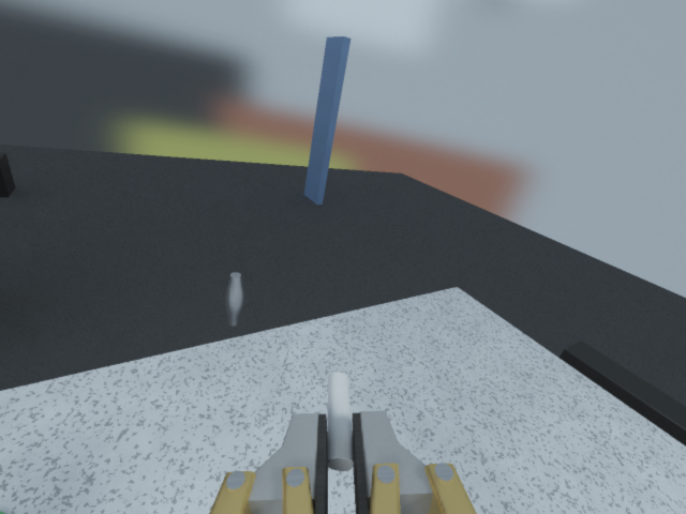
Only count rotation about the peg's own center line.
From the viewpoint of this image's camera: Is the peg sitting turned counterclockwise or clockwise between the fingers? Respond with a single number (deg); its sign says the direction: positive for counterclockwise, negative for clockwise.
-18.6
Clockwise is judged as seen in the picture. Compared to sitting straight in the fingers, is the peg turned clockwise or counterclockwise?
clockwise
